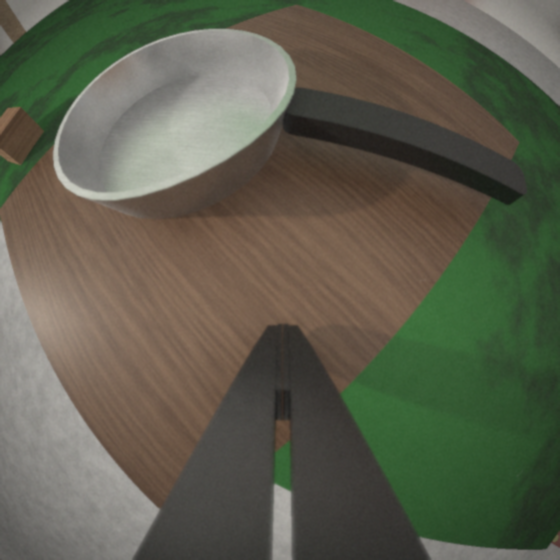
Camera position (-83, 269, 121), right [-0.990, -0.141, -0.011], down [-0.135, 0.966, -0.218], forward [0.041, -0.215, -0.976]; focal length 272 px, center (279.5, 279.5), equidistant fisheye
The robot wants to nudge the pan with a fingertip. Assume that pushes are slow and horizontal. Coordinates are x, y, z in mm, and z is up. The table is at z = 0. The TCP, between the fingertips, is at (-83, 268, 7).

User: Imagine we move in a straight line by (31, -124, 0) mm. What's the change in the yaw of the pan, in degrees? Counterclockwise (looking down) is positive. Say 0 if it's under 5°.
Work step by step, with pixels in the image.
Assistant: The push goes from (282, 338) to (259, 111).
In the image, it goes mostly up.
The center of mass is at (191, 118). Projected to the push's height, it's at (194, 125).
The push's line passes right of the center of mass.
Pushing up, right of the center of mass, turns it counterclockwise.
Answer: 22

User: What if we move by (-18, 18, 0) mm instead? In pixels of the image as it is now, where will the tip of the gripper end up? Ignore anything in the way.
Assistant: (319, 386)

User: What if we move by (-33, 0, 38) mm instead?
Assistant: (395, 350)
